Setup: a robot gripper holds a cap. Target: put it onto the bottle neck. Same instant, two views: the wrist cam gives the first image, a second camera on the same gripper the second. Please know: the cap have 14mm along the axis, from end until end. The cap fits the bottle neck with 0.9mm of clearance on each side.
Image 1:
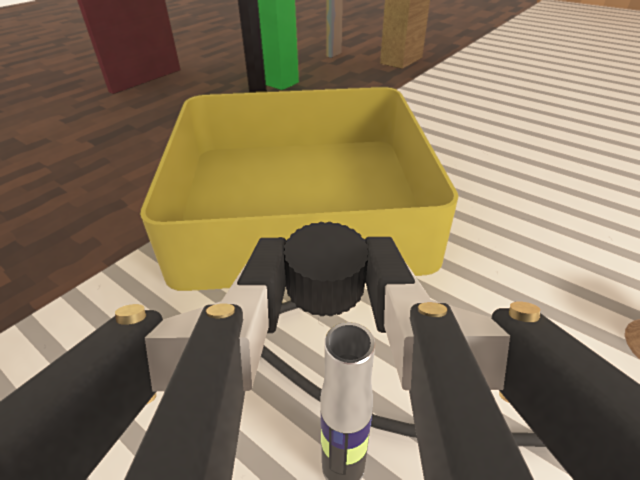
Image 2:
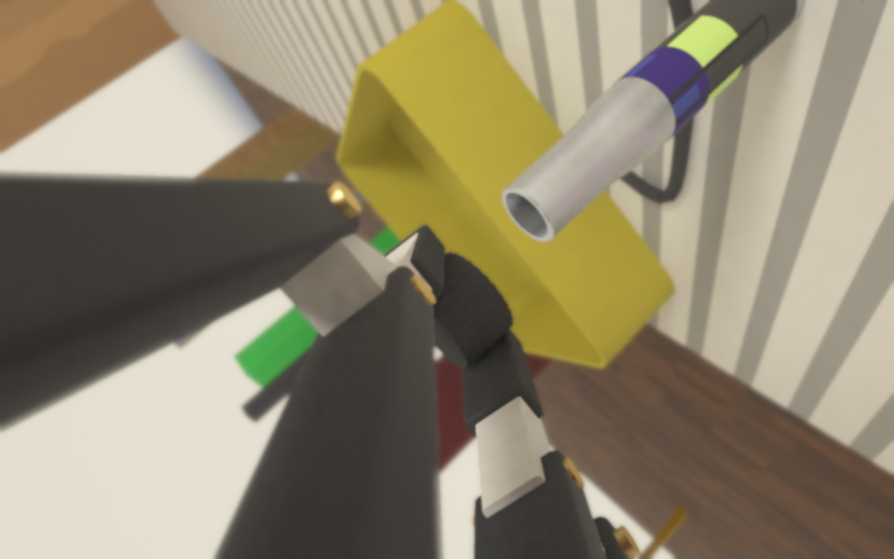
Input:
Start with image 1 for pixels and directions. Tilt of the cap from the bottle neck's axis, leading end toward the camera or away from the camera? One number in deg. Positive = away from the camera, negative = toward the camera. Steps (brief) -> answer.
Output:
If it were straight, the cap would be seen about 43° from end-on
It's seen about 41° from end-on
Its tail end leans 43 - 41 = 2° toward the camera, so its leading end points away from the camera
So: 2

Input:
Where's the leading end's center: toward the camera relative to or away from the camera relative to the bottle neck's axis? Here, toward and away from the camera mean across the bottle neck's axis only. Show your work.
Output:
Image 1: leading end at (325, 284), bottle neck at (349, 341)
Image 2: leading end at (477, 290), bottle neck at (526, 215)
Let g be the gap along the axis, d the offset away from image 1's camera, and s the offset to the right in image 1
s ≈ -7.3 mm
In image 1 it looks 15.0 mm out along the axis: 0.59 g + 0.81 d + 0.04 s = 15.0
In image 2 it looks 18.9 mm out along the axis: 0.91 g + 0.4 d - 0.11 s = 18.9
Solving: g = 17.0 mm, d = 6.5 mm
So: Away
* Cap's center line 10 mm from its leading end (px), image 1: (326, 259)
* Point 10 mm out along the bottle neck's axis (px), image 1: (350, 320)
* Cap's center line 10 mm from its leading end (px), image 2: (445, 319)
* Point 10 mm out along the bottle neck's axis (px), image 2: (493, 245)
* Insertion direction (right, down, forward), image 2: [0.72, -0.65, 0.23]
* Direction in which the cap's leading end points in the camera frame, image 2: [0.73, -0.63, 0.28]
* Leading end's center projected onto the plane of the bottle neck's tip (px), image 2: (529, 242)
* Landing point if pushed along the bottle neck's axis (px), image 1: (325, 322)

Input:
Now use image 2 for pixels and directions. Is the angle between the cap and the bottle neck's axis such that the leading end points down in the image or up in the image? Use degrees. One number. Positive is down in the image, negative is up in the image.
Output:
1

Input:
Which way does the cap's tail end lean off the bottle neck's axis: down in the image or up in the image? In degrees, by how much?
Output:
Up, 1 deg

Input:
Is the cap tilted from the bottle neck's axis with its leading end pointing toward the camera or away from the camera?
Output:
Away

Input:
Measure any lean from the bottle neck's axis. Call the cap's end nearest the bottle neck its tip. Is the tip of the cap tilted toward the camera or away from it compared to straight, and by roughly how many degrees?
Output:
Away from the camera, 3°
